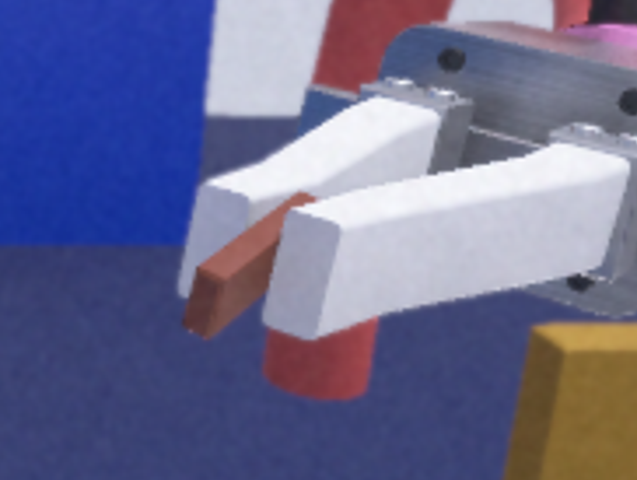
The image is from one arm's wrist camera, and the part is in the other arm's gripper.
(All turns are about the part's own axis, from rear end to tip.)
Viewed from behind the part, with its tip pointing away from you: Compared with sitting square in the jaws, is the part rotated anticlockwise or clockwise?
anticlockwise

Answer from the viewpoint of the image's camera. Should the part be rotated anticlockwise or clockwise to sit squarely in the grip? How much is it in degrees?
7 degrees anticlockwise
